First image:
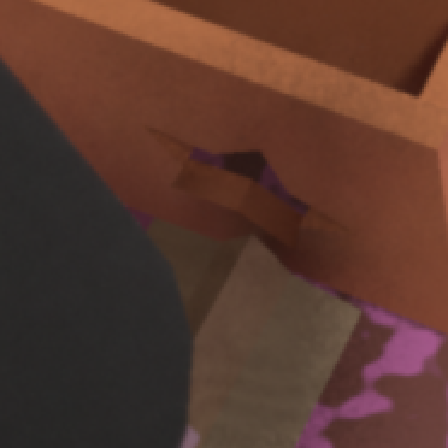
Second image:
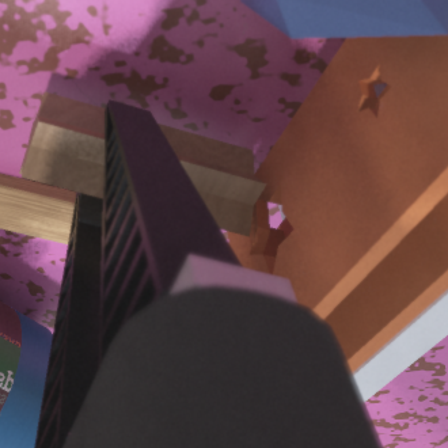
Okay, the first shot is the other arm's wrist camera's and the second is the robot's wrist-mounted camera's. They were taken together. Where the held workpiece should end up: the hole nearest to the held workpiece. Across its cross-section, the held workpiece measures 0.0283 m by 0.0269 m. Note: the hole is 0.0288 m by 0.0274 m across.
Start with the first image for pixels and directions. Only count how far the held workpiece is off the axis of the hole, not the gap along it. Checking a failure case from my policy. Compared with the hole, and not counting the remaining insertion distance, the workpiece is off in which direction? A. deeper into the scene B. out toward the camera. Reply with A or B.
A
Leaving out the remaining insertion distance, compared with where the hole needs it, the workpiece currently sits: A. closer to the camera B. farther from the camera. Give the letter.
B
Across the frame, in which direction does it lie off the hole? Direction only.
right
